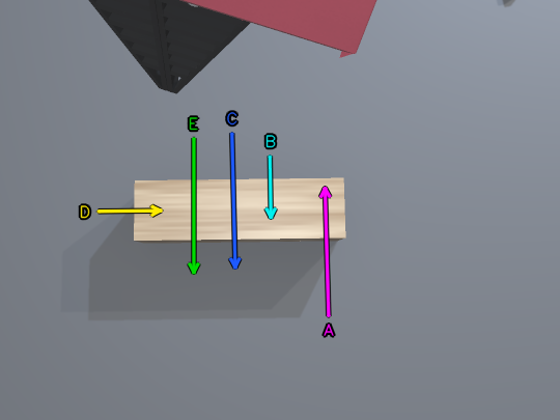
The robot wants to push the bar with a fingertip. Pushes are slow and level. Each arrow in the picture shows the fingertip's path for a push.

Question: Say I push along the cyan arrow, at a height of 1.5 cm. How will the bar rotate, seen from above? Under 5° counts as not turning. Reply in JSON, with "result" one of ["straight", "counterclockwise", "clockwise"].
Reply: {"result": "clockwise"}

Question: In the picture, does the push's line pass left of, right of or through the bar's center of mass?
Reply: Right of it

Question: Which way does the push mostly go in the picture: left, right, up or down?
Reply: down

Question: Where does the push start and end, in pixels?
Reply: From (269, 156) to (270, 217)
